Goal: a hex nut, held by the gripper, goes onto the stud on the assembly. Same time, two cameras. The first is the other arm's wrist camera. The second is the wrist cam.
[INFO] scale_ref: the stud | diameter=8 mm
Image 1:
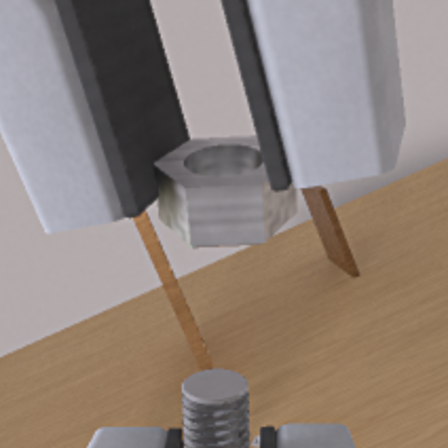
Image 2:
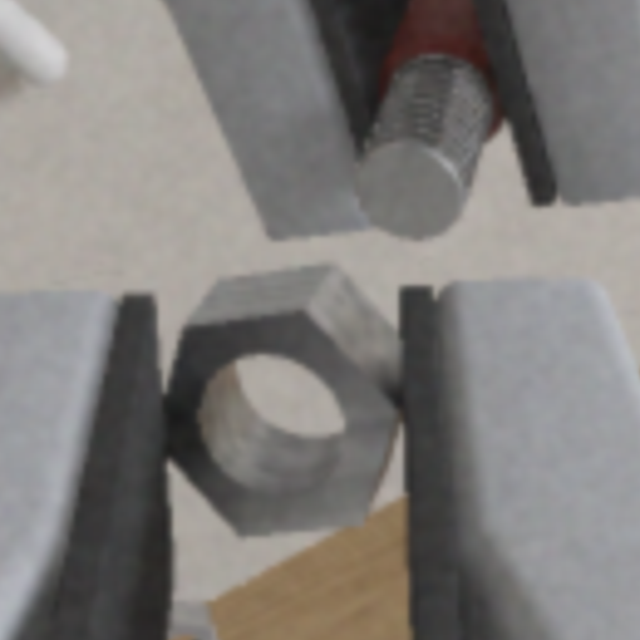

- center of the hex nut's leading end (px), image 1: [228, 218]
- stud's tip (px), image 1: [214, 383]
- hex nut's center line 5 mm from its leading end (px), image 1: [225, 175]
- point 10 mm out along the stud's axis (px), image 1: [211, 303]
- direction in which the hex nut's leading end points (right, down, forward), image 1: [0.04, 0.89, 0.45]
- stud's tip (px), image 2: [408, 193]
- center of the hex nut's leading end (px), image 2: [304, 370]
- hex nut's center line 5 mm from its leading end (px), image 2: [281, 410]
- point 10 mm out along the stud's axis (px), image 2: [377, 278]
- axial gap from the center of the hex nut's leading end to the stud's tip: 20.1 mm
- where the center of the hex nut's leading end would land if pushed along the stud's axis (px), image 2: [375, 188]
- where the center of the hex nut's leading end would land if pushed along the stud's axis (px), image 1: [233, 386]

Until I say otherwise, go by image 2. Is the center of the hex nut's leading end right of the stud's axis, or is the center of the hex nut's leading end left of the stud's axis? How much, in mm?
2.2 mm left

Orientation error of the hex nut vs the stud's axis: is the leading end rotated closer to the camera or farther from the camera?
farther

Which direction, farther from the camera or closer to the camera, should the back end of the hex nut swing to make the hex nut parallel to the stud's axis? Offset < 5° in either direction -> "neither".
farther

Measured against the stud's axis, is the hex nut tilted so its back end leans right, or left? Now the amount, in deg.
4.4° left

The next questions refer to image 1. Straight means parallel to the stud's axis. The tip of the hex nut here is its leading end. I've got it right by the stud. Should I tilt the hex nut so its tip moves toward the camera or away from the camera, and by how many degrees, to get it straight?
Tip toward the camera, 10.3°

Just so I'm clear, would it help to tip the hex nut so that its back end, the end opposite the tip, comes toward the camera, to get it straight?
No
